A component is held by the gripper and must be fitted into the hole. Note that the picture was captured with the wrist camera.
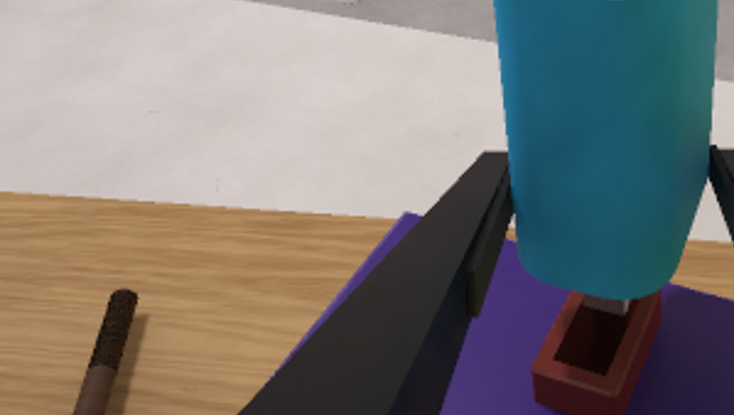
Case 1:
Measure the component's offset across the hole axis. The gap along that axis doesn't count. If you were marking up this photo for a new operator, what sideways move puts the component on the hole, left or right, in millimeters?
Left, 2.6 mm
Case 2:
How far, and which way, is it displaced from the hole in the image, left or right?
2.6 mm right
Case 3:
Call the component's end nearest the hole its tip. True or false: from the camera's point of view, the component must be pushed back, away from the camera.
False
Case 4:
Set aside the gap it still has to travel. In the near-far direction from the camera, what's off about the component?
It's too far from the camera.
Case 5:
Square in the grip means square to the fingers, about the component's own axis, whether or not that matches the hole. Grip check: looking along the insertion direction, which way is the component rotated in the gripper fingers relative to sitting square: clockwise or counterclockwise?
Clockwise
